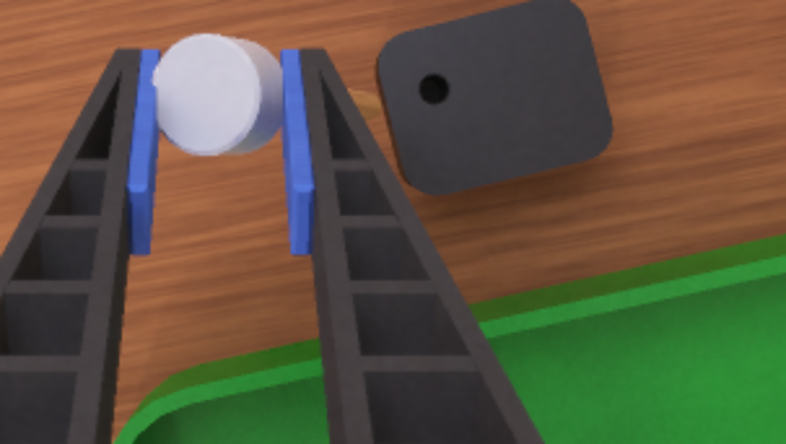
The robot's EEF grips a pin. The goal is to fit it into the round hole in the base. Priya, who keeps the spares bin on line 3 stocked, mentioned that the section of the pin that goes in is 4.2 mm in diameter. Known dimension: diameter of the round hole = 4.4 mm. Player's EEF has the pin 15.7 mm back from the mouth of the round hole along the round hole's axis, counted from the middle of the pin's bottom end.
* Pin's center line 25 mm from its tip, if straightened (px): (372, 101)

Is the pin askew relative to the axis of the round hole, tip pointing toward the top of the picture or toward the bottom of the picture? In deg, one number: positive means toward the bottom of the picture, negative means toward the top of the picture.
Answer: 0
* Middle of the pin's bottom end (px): (367, 106)
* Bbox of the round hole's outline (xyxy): [420, 75, 448, 103]

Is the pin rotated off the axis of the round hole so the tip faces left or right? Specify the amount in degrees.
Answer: 19 deg right

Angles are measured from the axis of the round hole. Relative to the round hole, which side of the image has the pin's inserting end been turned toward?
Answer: Right

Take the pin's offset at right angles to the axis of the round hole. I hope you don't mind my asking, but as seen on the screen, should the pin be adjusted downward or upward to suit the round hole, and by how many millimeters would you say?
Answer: Upward, 3.0 mm

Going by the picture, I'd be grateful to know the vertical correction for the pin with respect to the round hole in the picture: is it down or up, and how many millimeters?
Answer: Up, 3.0 mm
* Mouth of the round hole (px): (434, 89)
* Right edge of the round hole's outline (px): (448, 89)
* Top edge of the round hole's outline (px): (434, 75)
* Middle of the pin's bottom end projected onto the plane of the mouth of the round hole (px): (364, 108)
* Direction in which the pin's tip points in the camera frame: [0.40, 0.03, 0.91]
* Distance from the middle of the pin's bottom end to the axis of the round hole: 11.3 mm
